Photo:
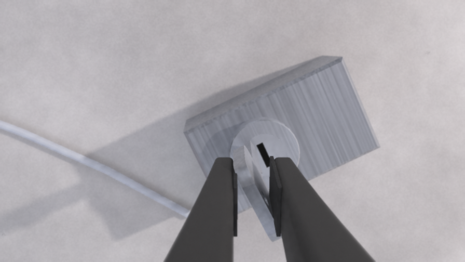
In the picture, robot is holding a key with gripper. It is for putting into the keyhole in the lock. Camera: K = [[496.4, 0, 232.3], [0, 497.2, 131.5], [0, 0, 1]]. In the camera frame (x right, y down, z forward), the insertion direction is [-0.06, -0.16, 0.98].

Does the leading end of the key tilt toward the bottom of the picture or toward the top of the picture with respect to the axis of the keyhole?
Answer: up
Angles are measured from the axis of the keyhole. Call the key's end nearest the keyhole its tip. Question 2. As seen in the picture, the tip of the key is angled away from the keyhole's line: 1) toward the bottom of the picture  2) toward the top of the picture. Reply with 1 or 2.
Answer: 2
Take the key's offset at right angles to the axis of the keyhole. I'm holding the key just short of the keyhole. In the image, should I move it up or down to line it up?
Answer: down
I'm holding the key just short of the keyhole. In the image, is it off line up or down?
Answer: up
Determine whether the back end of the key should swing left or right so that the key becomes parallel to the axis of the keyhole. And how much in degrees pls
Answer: right, 3°
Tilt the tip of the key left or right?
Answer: Left
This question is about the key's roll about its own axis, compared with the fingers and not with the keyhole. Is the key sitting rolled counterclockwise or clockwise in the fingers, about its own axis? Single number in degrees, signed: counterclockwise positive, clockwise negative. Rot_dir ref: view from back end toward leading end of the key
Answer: 27
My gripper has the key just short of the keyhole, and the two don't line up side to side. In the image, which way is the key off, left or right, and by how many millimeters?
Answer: Left, 4.3 mm
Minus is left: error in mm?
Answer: -4.3 mm
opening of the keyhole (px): [264, 155]
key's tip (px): [252, 149]
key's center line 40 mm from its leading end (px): [258, 193]
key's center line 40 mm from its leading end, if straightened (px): [267, 181]
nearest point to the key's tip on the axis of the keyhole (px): [265, 155]
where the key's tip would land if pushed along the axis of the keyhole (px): [252, 149]
